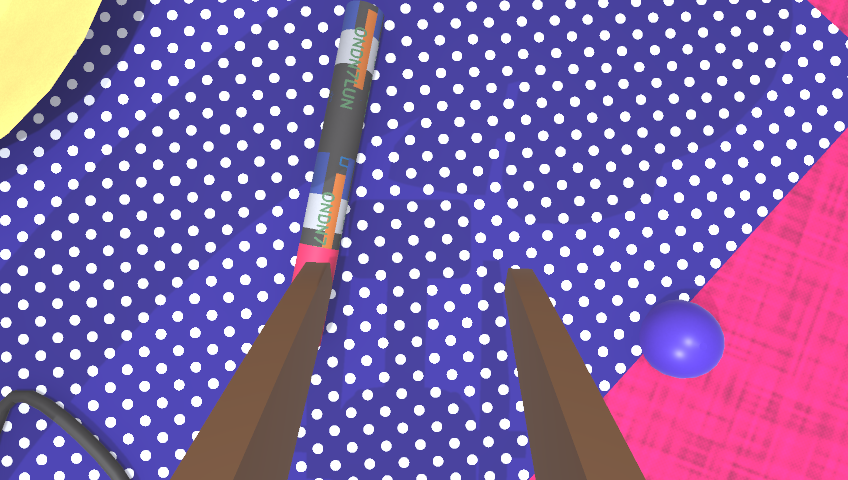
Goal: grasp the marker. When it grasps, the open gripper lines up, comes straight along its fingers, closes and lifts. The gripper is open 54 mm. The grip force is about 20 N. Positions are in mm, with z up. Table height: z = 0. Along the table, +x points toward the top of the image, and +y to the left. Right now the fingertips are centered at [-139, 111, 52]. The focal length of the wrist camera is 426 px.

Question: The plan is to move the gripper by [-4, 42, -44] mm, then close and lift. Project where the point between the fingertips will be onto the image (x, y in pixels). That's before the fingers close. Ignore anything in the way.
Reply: [316, 280]

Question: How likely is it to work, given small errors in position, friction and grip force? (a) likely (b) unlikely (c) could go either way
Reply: a
